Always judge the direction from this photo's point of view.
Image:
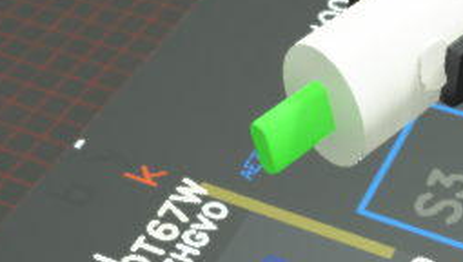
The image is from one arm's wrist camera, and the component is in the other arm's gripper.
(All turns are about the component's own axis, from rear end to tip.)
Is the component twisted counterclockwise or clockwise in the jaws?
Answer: counterclockwise
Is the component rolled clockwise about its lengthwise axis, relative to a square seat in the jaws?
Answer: no
